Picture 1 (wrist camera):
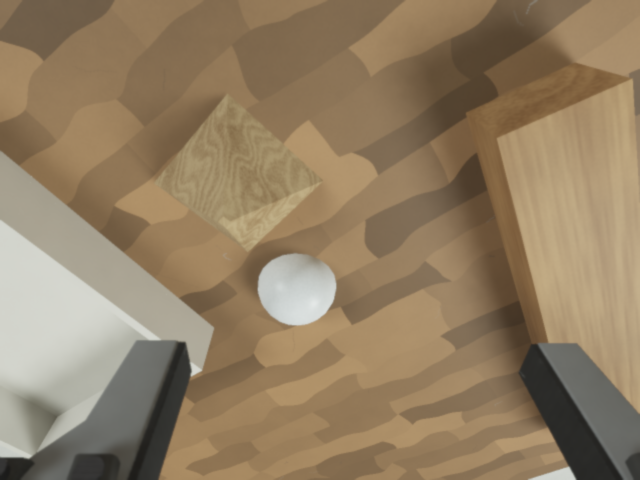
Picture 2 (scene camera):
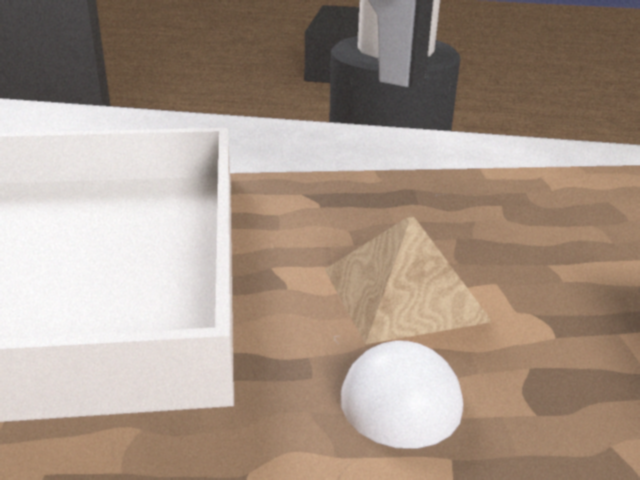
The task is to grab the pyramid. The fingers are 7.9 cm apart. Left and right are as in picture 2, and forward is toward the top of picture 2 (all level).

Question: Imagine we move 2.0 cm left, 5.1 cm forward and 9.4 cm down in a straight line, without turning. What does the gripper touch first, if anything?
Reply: The table
